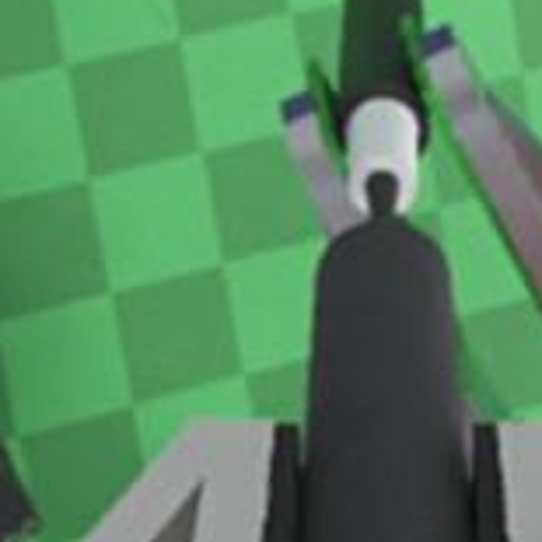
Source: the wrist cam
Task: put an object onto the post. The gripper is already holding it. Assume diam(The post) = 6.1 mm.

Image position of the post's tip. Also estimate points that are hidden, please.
[382, 226]
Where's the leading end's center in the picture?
[383, 282]
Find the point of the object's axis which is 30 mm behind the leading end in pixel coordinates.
[385, 499]
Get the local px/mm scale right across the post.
12.8
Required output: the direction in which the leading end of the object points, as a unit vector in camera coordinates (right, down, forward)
[0.01, -0.21, 0.98]
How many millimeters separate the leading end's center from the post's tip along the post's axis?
18 mm
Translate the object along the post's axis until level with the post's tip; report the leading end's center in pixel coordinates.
[383, 186]
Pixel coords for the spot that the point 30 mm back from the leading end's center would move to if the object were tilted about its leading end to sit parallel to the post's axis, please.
[382, 499]
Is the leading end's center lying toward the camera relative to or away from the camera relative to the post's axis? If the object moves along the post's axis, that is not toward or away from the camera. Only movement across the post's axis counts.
toward
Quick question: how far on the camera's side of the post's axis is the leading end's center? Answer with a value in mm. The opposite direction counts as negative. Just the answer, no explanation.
+3
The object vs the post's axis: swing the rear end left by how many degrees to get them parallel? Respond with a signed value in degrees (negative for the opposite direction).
0
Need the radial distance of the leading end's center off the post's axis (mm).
3 mm
